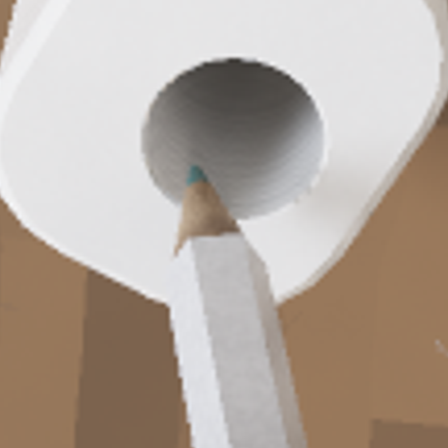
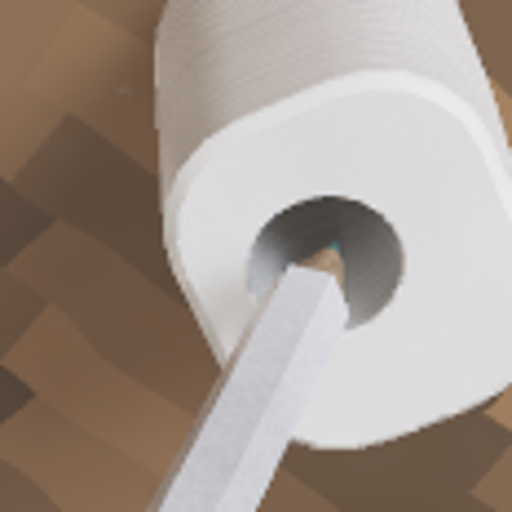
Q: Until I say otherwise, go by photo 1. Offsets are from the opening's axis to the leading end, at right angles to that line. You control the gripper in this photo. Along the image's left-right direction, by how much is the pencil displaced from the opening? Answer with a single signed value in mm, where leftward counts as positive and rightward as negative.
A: +3.2 mm

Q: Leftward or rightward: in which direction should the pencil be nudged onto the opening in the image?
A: Rightward

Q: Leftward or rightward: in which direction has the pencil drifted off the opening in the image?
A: Leftward

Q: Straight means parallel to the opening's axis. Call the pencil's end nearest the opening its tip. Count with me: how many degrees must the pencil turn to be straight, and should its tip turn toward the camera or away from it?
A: 14 degrees, away from the camera.

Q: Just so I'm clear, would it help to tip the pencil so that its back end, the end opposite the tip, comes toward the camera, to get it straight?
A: Yes

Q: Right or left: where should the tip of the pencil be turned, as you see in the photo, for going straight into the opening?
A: right

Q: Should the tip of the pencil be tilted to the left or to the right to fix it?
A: The tip should be tilted to the right.

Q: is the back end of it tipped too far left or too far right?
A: right

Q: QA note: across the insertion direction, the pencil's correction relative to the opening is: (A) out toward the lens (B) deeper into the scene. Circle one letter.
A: A

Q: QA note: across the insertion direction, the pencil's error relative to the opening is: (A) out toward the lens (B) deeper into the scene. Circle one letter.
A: B
